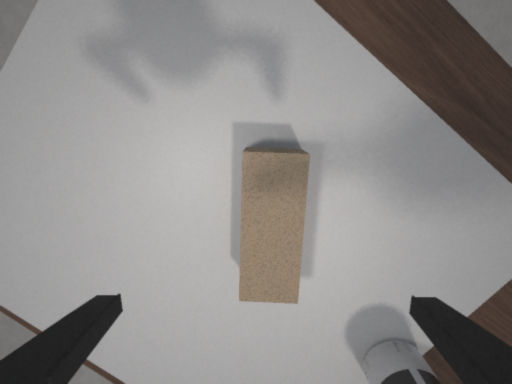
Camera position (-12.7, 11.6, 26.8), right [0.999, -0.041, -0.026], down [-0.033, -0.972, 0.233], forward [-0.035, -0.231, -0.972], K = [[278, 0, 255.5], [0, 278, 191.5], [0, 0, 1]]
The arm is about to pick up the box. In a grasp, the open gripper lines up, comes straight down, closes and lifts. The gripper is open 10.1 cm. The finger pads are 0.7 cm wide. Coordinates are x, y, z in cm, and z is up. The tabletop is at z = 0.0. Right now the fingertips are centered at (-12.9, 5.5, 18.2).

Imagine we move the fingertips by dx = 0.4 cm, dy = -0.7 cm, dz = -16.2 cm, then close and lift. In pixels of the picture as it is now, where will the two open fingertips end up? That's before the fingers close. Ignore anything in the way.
(214, 201) and (323, 200)

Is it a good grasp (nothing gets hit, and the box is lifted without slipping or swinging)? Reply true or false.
true
